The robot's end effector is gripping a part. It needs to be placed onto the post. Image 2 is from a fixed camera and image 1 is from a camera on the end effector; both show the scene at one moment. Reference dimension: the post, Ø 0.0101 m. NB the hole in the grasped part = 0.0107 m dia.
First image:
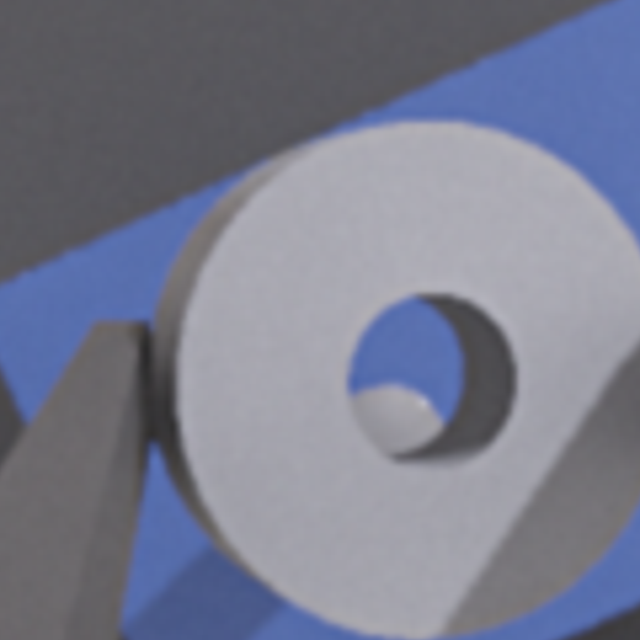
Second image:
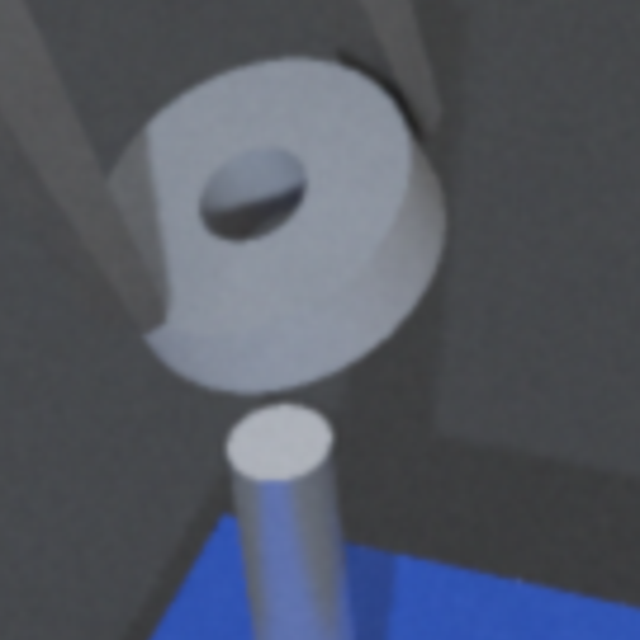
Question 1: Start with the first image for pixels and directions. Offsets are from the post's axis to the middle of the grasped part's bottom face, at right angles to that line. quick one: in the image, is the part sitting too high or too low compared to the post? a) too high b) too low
a
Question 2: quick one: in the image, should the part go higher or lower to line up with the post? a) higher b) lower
b
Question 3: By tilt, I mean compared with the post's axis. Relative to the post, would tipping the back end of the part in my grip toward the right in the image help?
No
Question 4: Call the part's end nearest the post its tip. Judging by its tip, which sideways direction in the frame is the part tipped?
Left
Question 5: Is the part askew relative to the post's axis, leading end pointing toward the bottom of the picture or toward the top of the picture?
up
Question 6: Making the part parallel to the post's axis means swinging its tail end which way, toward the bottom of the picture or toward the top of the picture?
up
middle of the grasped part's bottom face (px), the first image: [383, 373]
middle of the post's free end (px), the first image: [385, 451]
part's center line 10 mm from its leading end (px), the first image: [430, 381]
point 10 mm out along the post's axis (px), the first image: [383, 456]
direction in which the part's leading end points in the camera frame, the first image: [-0.30, -0.05, 0.95]
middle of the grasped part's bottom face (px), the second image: [291, 255]
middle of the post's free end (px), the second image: [279, 442]
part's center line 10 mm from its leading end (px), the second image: [255, 197]
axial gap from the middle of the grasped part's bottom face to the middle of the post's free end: 30.5 mm
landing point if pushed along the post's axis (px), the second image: [318, 474]
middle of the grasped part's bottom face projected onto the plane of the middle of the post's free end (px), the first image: [388, 375]
